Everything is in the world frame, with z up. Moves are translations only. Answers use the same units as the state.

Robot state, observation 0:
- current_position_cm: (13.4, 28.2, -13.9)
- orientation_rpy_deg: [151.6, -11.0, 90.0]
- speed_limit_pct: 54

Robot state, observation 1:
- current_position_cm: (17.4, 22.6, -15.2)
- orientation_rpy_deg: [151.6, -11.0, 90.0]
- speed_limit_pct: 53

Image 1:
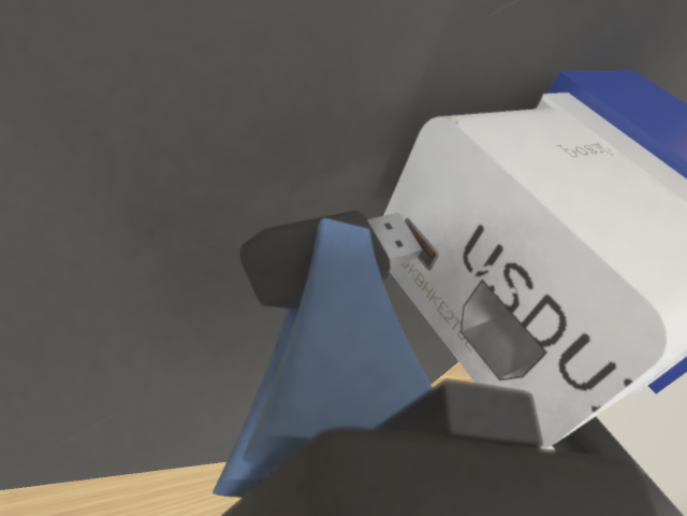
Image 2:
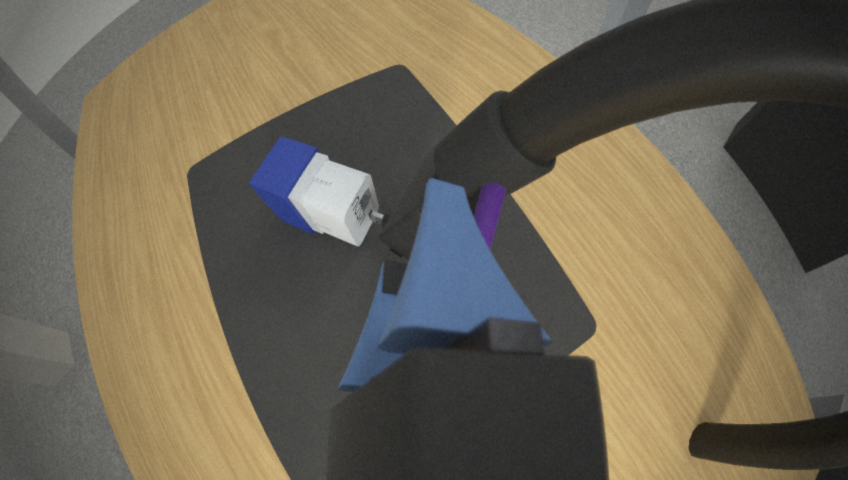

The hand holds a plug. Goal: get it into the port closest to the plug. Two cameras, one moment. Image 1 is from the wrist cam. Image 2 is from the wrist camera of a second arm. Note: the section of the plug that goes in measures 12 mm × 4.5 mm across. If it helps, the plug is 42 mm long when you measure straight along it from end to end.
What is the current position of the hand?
(17.4, 22.6, -15.2)

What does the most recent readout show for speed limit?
53%

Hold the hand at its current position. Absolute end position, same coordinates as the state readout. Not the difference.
(17.4, 22.6, -15.2)

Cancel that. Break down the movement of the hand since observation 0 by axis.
(4.0, -5.6, -1.3)
